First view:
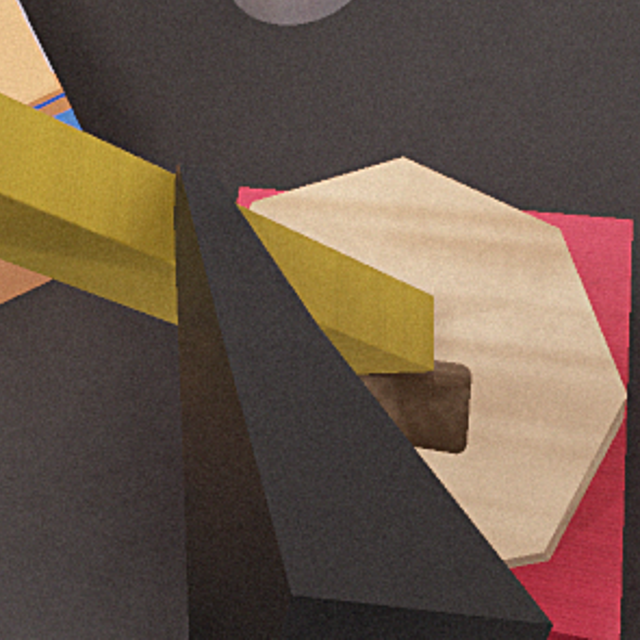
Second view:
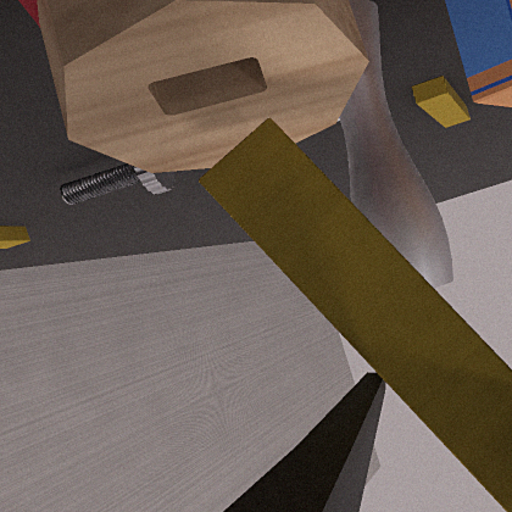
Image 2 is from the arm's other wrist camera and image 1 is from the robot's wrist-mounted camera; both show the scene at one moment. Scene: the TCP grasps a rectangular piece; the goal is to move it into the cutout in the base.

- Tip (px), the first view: (372, 336)
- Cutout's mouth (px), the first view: (390, 398)
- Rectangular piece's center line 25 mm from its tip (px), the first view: (249, 285)
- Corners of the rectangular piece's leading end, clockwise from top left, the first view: (315, 305), (435, 295), (436, 371), (313, 376)
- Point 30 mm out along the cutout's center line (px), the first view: (355, 358)
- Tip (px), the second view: (240, 156)
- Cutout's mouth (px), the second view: (210, 87)
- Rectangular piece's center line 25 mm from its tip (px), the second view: (330, 252)
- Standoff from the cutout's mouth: 11.6 mm
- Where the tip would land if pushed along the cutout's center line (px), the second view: (224, 102)
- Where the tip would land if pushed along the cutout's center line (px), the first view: (384, 353)
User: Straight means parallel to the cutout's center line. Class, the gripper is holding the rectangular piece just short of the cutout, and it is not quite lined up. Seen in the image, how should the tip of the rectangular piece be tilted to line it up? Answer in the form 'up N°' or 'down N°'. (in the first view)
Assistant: up 6°
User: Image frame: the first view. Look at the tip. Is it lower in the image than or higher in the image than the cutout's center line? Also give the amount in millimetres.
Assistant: 5.9 mm higher
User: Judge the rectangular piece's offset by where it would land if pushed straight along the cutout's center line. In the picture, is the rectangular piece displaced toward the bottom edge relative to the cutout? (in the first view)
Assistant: No
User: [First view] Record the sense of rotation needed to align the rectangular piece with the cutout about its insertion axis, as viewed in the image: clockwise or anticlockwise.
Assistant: clockwise
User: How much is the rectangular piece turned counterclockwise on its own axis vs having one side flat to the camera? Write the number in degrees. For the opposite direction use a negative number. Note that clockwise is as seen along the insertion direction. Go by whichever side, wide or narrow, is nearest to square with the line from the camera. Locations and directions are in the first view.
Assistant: +23
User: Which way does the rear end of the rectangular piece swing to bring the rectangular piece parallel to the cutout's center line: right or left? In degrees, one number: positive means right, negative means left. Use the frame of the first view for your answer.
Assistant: +25
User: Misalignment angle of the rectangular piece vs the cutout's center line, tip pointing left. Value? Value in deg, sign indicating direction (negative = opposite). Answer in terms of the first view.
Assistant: -25
